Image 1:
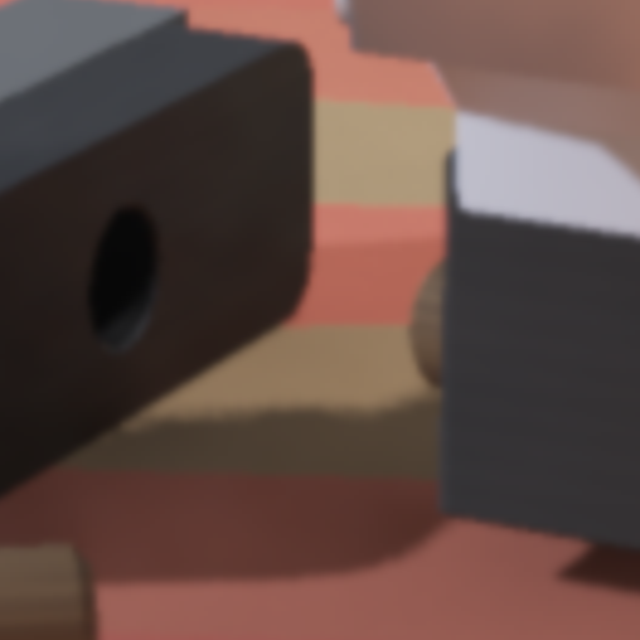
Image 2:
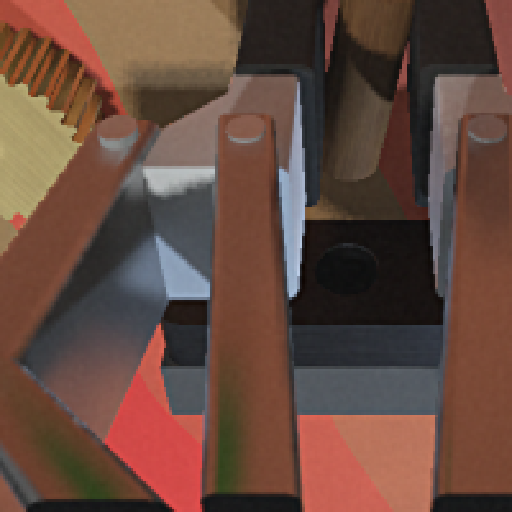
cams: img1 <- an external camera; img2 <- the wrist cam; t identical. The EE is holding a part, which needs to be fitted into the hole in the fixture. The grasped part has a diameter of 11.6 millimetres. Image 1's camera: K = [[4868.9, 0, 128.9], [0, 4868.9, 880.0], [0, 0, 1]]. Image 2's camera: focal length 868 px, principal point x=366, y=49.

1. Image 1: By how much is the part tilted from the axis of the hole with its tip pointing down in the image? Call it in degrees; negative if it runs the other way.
-3
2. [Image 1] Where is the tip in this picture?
x=440, y=315
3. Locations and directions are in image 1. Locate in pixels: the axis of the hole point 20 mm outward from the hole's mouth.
x=337, y=311
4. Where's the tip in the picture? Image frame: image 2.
x=344, y=162
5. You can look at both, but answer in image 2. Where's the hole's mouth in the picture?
x=346, y=268
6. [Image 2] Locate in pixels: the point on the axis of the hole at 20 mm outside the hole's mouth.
x=345, y=195
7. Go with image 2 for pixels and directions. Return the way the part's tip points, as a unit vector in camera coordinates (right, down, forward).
[-0.17, 0.80, 0.58]
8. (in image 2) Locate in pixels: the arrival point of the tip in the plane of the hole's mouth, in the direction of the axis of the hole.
x=346, y=273
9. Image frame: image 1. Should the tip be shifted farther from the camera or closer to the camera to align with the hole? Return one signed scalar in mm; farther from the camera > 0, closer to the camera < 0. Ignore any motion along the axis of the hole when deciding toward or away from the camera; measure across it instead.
+0.4
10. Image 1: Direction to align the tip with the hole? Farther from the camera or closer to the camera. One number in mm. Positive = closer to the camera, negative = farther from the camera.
-0.4
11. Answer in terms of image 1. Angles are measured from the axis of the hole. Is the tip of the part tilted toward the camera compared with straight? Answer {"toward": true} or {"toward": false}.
{"toward": false}
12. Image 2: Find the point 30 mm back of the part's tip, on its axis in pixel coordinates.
x=374, y=21
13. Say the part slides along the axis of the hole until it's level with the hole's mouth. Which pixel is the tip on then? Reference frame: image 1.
x=124, y=265
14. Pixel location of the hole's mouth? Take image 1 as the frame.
x=125, y=277
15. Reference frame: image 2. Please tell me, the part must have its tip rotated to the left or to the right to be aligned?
To the right.
